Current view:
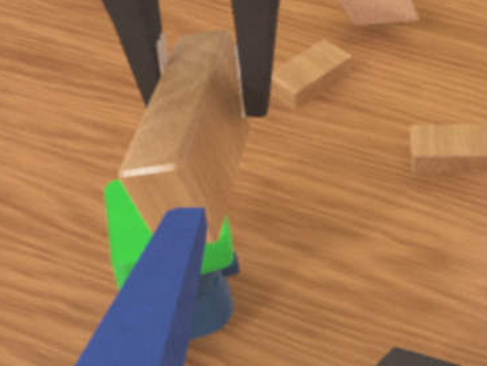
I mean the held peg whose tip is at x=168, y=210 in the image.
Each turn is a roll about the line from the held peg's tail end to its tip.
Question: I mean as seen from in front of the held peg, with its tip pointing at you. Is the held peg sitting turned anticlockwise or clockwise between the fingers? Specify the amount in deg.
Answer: anticlockwise, 15°

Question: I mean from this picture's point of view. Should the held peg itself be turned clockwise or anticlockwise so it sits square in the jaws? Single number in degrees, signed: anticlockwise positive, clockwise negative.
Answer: -15

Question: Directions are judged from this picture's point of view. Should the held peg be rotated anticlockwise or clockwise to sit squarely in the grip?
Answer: clockwise
